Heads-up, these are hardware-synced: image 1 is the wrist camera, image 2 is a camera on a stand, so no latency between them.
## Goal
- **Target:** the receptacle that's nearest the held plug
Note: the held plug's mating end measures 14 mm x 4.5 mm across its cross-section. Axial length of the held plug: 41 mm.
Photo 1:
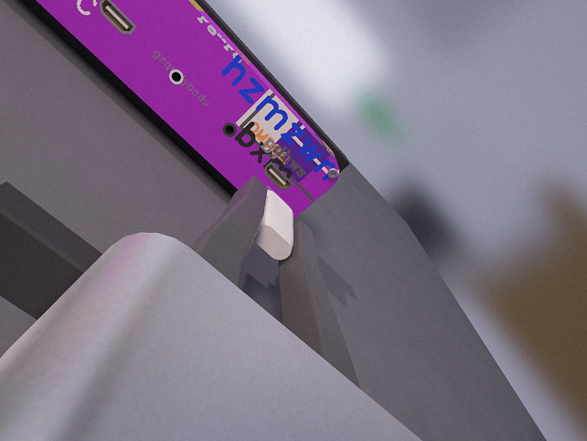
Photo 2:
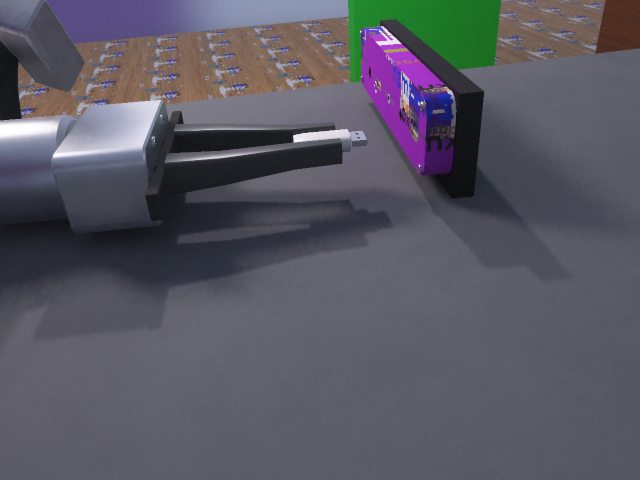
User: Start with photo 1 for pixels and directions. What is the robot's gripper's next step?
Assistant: It's lined up and straight, so guide it straight in.
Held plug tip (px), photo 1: (275, 198)
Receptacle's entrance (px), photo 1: (277, 177)
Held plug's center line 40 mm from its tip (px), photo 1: (271, 241)
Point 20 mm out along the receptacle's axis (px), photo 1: (276, 191)
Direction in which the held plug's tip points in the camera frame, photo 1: [-0.01, -0.43, 0.90]
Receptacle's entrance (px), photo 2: (414, 134)
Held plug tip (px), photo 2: (365, 138)
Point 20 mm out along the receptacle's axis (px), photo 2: (379, 137)
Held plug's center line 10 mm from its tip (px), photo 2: (347, 140)
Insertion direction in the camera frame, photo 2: [0.99, -0.11, 0.07]
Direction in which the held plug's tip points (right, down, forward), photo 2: [0.99, -0.10, 0.07]
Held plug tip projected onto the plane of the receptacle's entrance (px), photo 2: (414, 134)
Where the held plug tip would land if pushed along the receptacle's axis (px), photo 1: (277, 177)
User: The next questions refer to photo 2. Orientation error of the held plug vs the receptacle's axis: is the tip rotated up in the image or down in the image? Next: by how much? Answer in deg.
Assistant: 0.0°
